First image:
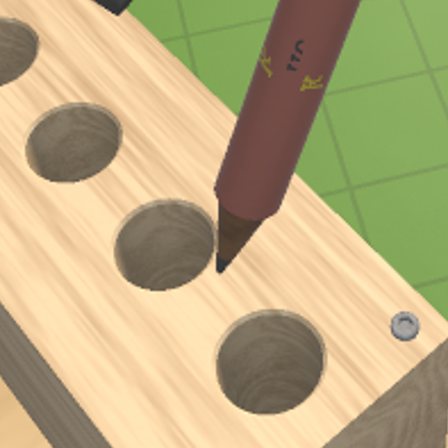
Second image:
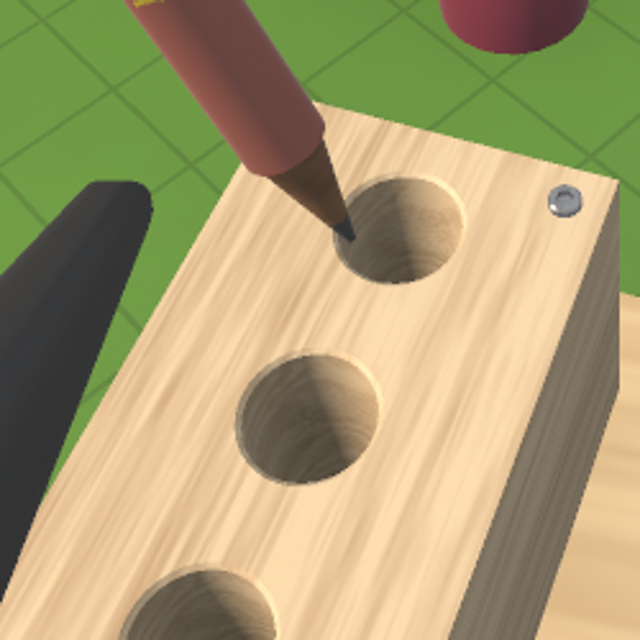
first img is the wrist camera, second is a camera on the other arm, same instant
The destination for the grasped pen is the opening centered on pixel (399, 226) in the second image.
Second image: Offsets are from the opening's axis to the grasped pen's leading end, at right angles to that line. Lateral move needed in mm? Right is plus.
5.9 mm
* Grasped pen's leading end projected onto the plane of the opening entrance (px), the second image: (368, 294)
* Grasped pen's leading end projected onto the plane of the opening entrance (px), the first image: (226, 315)

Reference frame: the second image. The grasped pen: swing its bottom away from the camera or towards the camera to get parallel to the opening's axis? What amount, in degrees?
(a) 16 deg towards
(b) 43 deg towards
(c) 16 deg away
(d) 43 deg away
c
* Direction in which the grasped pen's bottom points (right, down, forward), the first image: [-0.31, 0.80, 0.51]

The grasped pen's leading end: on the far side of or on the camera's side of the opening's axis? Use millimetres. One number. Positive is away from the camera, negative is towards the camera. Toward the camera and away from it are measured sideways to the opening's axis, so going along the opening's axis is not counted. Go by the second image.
-8.4

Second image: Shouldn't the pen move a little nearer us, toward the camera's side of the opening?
No
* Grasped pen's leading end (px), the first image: (219, 271)
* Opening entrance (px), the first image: (269, 361)
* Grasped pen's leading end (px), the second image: (352, 239)
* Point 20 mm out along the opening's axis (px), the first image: (260, 291)

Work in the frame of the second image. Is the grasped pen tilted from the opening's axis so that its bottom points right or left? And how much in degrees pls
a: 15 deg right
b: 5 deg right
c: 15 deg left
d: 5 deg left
a

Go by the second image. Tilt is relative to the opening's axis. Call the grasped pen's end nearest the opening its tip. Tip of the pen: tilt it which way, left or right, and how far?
15° to the left
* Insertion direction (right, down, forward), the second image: [0.05, 0.62, 0.78]
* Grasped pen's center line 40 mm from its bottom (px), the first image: (295, 65)
